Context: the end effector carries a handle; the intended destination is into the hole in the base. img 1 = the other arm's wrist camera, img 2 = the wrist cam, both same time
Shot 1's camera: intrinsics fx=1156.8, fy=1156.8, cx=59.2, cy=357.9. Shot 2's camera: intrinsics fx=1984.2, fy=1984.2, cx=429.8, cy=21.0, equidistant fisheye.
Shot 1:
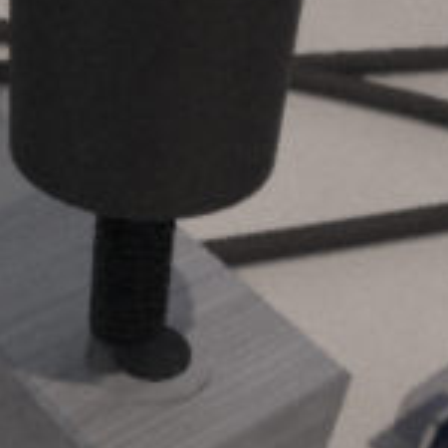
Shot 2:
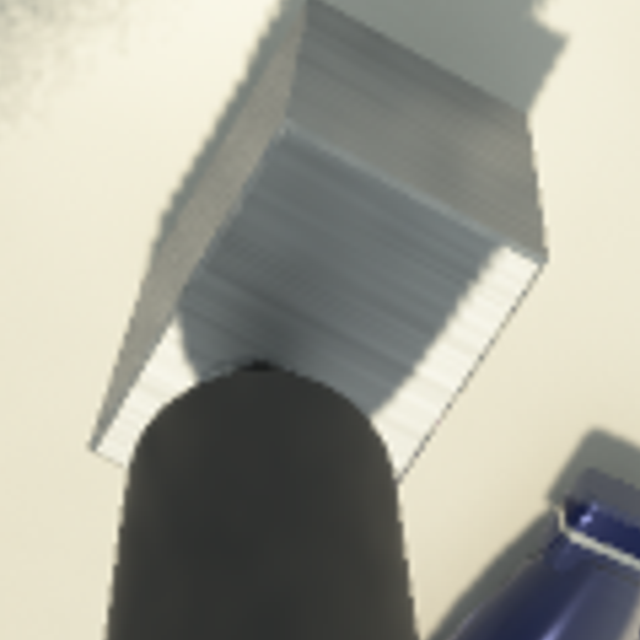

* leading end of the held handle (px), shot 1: (126, 328)
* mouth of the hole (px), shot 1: (150, 351)
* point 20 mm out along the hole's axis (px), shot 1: (175, 196)
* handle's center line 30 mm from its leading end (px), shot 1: (149, 58)
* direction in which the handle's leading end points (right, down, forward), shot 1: [-0.03, 0.75, 0.66]
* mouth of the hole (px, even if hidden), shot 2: (251, 419)
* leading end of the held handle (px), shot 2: (260, 395)
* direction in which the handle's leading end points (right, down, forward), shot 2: [-0.08, -0.23, 0.97]
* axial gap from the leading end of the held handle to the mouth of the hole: 0.8 mm
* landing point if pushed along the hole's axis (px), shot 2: (261, 391)
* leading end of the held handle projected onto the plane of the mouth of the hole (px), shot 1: (125, 334)
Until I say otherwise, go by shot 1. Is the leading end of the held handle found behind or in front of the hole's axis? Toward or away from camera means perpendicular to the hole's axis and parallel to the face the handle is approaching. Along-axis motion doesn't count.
behind
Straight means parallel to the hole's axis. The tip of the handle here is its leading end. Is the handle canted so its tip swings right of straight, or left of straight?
Right
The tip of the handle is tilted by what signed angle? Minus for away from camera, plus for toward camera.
+5.4°
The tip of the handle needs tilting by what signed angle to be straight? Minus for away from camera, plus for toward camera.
-5.4°
